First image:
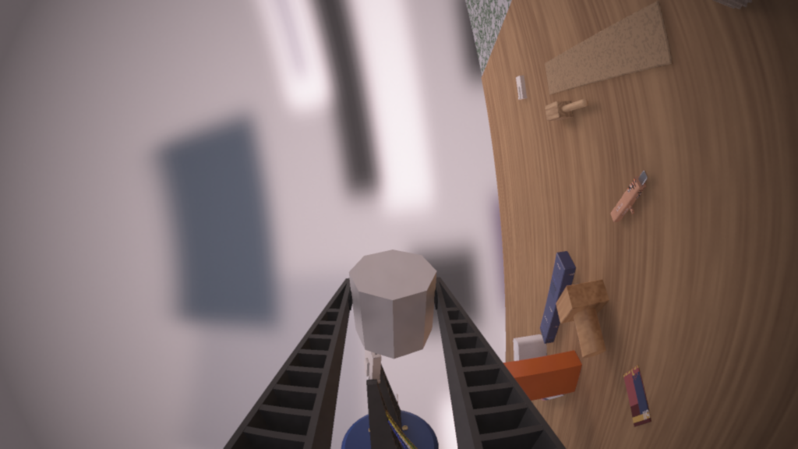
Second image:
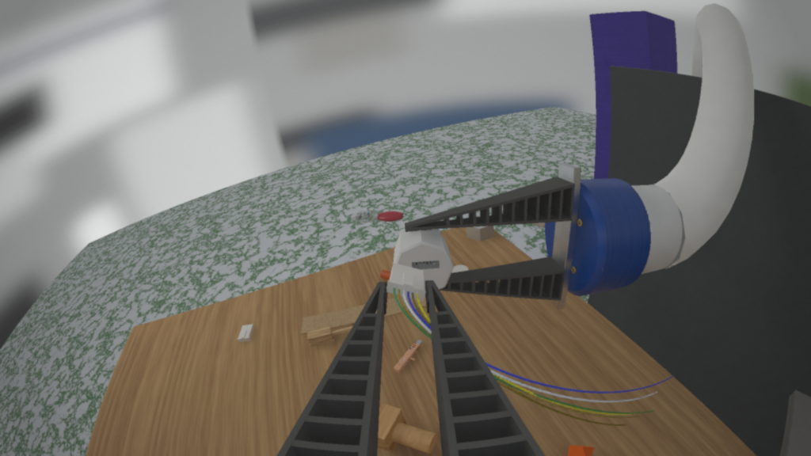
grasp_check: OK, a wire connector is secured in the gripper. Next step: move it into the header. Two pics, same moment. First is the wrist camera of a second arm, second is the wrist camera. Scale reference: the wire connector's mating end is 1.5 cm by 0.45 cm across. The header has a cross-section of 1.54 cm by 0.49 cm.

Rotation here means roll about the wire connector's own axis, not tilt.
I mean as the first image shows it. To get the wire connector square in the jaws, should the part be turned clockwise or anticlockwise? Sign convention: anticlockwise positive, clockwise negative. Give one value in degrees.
-17
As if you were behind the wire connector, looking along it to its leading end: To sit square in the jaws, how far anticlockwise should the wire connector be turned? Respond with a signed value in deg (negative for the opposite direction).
17
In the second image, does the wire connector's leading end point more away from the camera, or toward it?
Away
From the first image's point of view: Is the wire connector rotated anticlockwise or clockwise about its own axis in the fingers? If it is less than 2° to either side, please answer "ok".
Anticlockwise
